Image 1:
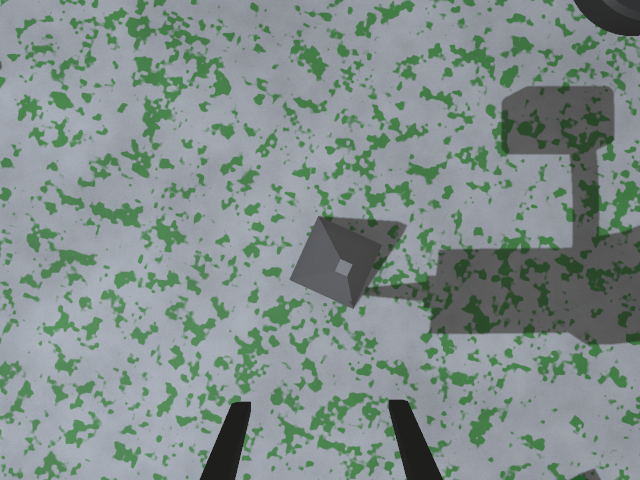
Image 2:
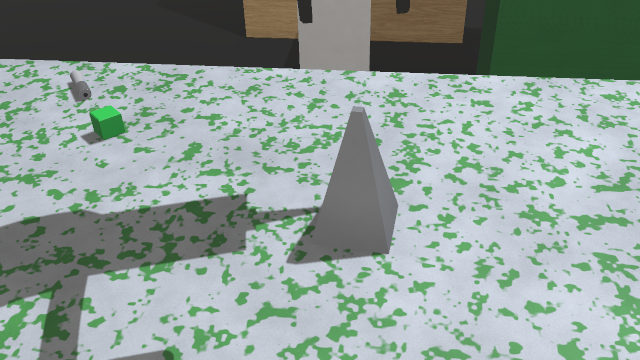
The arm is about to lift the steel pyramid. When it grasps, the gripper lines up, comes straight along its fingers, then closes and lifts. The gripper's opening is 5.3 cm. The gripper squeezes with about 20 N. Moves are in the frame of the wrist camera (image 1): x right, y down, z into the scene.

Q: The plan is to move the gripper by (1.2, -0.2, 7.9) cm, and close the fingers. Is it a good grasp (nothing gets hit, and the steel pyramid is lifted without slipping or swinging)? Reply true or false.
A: false
